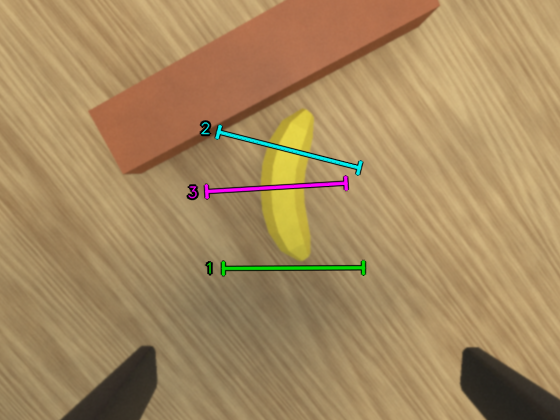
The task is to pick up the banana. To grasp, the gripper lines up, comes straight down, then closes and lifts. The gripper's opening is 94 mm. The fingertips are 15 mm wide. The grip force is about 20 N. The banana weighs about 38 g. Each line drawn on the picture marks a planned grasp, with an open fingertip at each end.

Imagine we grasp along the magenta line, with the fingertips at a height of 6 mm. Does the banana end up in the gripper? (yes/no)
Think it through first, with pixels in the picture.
Open fingertips: (206, 191) and (345, 183)
Way in: clear.
The fingers overlap it by 18 mm from their tips.
Width at the pads: 28 mm
Once gripped, the pads press on it head-on.
Weight: about 38 g
Center of mass: (287, 187), 4 mm horizontally from the middle of where it's gripped
The pads can hold that.
Answer: yes
